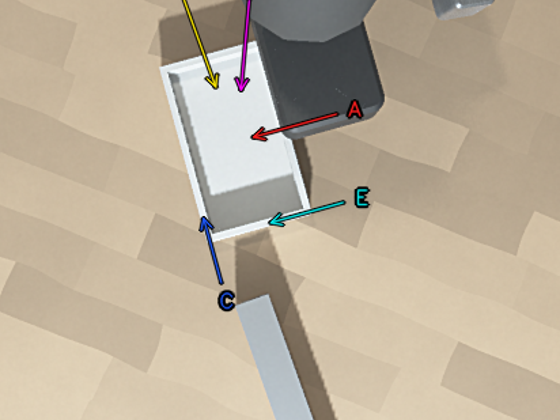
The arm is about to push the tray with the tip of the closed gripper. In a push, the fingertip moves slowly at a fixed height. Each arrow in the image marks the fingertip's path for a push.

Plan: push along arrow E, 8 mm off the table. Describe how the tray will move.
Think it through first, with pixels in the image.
The push goes from (343, 202) to (270, 222).
In the image, it goes mostly left.
The center of mass is at (235, 142).
The push's line passes below the center of mass.
Pushing left, below the center of mass, turns it clockwise.
Answer: It slides, and turns clockwise by about 20° (seen from above).
